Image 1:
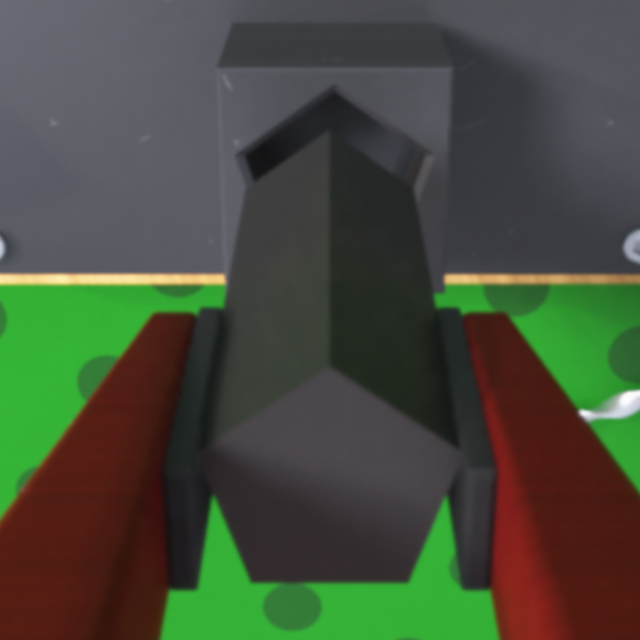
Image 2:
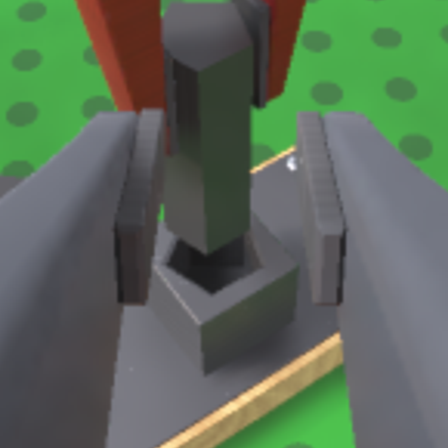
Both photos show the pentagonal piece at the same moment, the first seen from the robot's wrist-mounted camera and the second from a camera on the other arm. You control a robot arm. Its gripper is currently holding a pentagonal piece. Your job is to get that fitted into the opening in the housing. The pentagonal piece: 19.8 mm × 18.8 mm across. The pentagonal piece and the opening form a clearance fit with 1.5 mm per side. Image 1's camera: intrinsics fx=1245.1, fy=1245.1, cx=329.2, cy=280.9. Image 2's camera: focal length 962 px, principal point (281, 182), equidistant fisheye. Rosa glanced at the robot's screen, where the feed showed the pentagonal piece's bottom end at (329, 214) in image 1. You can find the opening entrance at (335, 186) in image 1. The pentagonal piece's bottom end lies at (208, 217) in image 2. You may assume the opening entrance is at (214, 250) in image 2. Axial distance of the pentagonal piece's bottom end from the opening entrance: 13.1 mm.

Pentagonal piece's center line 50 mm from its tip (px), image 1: (329, 427)
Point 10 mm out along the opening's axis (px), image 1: (335, 213)
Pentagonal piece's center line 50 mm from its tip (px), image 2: (201, 67)
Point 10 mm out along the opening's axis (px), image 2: (213, 226)
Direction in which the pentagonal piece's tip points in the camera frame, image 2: [-0.03, 0.61, 0.79]
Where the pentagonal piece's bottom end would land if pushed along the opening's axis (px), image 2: (209, 249)
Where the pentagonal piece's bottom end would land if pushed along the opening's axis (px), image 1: (329, 179)
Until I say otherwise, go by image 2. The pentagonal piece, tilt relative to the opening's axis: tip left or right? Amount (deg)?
0.0°
